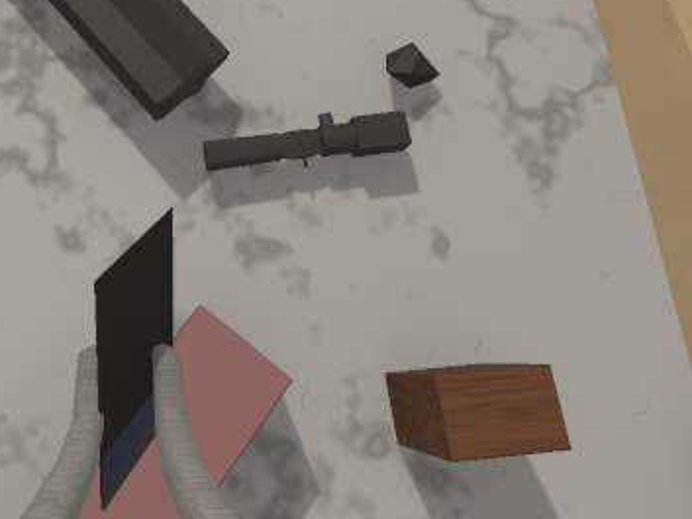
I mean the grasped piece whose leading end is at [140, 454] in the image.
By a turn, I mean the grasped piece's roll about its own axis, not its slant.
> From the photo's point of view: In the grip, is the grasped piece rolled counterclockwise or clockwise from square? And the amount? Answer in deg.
Clockwise, 27°
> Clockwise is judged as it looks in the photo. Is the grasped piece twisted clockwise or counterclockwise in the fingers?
Clockwise
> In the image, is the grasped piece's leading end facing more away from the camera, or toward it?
Away
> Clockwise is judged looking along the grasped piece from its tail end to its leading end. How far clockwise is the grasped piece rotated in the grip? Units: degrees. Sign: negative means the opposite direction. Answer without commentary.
27
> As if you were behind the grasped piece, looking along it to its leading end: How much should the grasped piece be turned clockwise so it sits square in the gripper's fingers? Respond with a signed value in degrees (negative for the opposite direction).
-27
